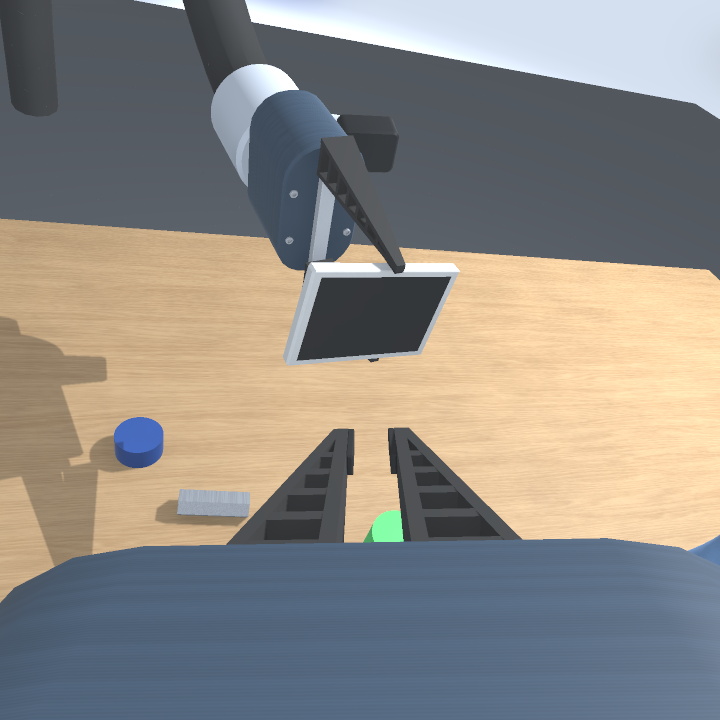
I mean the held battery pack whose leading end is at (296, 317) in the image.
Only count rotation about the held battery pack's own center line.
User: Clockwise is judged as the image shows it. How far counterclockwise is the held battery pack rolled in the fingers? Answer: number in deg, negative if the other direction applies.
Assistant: 5
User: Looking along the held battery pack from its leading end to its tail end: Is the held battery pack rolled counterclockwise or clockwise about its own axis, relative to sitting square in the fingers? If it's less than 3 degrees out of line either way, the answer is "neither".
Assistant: counterclockwise
